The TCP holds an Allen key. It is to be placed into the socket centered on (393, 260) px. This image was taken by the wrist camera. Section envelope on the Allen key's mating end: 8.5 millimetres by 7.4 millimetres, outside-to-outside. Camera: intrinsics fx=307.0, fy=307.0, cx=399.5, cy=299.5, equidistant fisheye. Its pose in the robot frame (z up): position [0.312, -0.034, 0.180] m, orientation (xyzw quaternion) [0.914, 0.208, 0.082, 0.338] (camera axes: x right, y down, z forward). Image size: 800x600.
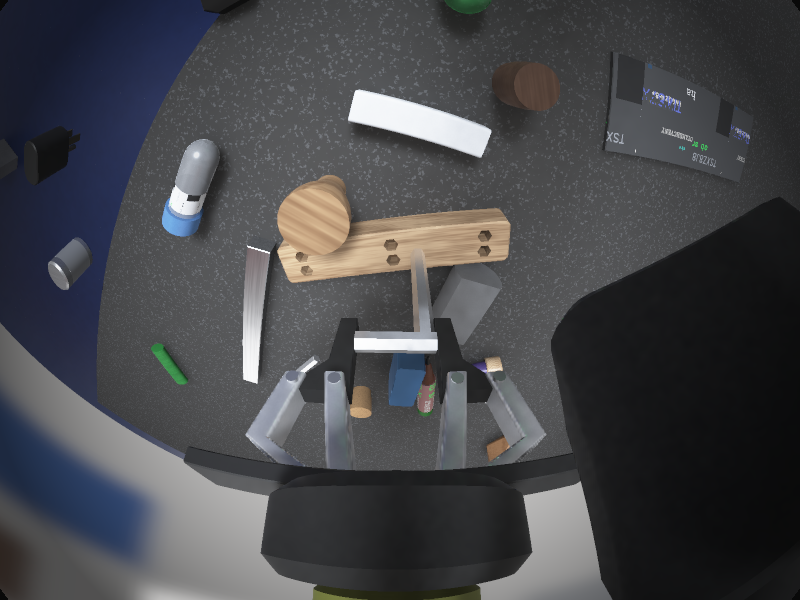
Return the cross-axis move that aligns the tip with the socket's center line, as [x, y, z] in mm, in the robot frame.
[-9.8, -13.1, 0.0]
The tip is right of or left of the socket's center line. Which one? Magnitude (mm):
15 mm right
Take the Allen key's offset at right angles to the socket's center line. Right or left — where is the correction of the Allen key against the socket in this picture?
Left
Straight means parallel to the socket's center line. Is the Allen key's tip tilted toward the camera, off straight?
No.
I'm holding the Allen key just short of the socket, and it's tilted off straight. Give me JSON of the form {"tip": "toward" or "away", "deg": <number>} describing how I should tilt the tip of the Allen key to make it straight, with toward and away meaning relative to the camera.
{"tip": "toward", "deg": 6}
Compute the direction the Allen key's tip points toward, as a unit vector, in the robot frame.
[0.06, -0.09, -0.99]
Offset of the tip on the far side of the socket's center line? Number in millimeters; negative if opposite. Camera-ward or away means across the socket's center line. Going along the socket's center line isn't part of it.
-7
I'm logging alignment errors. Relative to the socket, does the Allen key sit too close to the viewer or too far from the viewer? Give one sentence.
It sits too close to the viewer.
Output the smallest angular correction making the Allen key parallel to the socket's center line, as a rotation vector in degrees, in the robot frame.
[5, 4, 0]
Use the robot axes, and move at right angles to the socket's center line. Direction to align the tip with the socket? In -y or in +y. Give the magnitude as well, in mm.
13 mm -y
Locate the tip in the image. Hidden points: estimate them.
x=417, y=253
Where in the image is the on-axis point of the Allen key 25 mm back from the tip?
x=419, y=274
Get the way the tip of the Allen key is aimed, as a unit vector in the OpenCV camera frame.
[0.01, -0.57, 0.82]
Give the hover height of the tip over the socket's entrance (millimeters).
5
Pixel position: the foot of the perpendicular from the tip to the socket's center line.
x=393, y=264
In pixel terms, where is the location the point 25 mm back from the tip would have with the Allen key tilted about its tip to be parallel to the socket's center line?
x=420, y=278
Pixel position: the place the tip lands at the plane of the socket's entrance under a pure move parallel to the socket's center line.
x=417, y=249
